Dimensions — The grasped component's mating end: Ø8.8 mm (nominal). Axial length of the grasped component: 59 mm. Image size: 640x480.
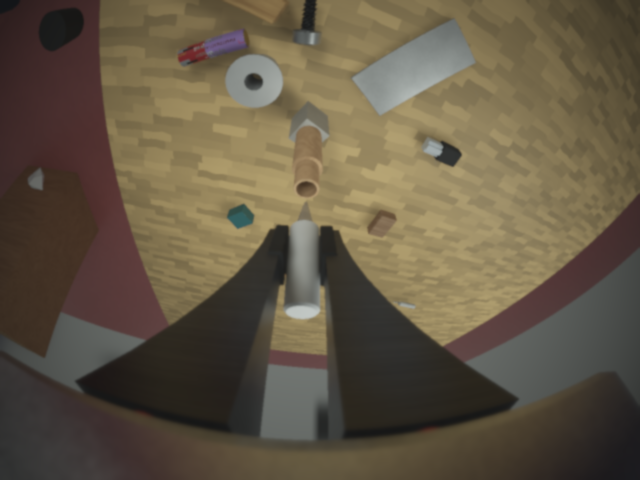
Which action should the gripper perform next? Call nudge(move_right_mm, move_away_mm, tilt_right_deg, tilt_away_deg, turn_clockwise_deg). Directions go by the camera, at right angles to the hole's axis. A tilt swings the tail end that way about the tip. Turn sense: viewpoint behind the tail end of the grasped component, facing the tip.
nudge(0.0, 0.2, 0, 0, 0)
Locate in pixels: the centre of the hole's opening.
[306, 189]
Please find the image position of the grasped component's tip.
[305, 202]
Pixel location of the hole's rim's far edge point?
[306, 197]
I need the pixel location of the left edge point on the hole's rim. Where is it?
[295, 189]
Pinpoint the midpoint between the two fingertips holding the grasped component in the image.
[304, 239]
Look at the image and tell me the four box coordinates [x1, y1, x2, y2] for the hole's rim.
[295, 181, 317, 197]
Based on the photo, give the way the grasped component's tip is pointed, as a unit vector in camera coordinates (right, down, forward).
[0.01, -0.77, 0.63]
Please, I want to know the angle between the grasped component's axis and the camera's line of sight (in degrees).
42.7 degrees
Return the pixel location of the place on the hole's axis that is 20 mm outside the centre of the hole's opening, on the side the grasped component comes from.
[305, 216]
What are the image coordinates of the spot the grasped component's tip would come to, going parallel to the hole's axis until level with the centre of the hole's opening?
[306, 189]
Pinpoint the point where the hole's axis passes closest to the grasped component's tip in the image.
[305, 203]
